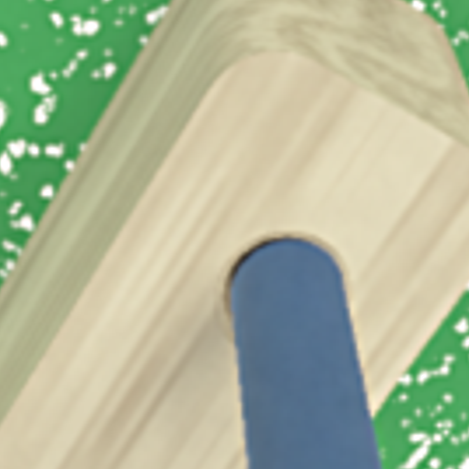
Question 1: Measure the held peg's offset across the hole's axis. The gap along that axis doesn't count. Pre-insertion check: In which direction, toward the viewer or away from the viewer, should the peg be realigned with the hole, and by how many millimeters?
Away from the viewer, 4.3 mm
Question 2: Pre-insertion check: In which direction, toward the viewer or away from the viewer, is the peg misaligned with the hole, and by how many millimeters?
Toward the viewer, 4.3 mm
